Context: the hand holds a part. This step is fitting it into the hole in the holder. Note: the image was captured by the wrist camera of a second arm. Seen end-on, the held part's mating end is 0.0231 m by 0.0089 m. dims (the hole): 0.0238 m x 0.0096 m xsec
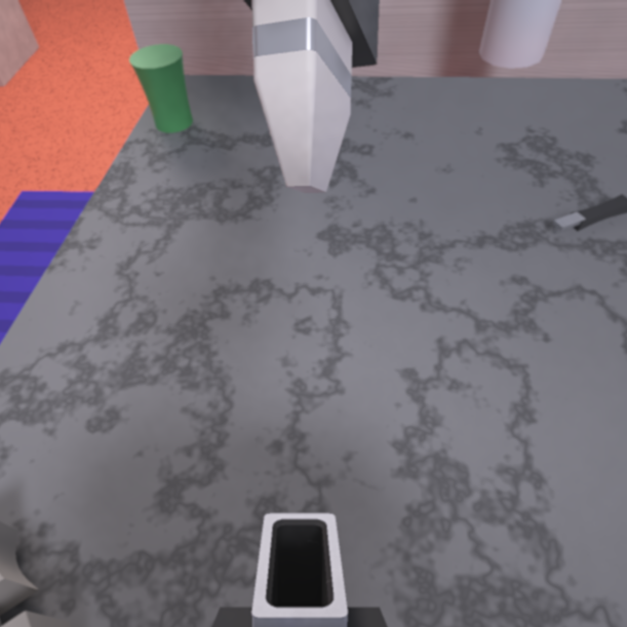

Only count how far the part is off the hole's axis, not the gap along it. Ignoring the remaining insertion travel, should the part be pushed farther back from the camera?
No.

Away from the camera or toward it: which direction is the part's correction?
Toward the camera.

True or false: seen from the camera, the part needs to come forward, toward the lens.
True

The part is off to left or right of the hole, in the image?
Right
